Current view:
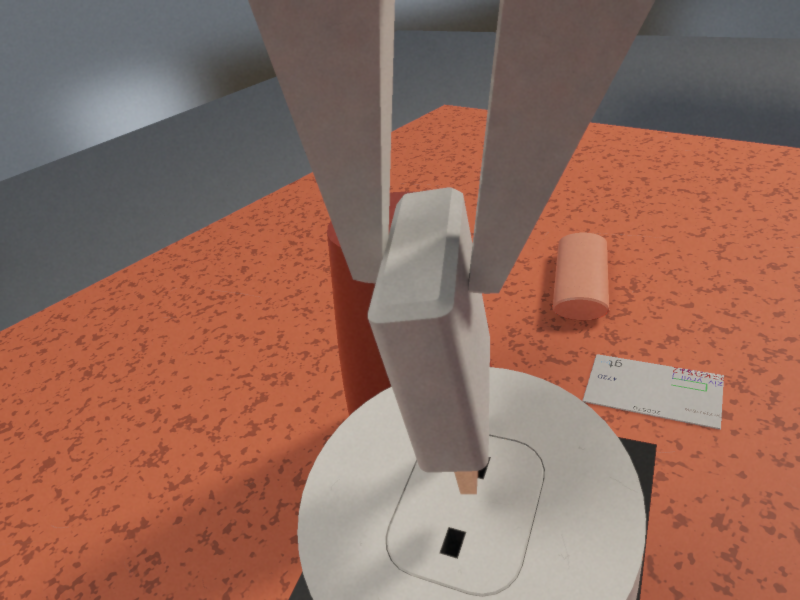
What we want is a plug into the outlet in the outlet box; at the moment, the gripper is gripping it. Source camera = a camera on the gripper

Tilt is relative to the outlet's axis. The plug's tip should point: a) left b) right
a
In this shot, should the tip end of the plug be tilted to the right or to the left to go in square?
It should be tilted to the left.
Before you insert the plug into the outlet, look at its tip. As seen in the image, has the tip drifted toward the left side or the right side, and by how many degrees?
The right side, 2 degrees
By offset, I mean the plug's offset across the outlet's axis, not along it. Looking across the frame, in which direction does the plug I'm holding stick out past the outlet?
To the right.
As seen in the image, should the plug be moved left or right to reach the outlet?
Left
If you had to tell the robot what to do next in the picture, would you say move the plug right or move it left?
I'd say move it left.
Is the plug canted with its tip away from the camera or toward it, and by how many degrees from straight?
Tip toward the camera, 4°
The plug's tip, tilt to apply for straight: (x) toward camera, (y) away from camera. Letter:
y
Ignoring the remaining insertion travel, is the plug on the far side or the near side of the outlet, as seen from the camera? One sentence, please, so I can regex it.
It is on the far side.
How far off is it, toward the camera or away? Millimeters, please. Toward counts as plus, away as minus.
-10.2 mm
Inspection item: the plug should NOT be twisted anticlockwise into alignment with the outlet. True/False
True
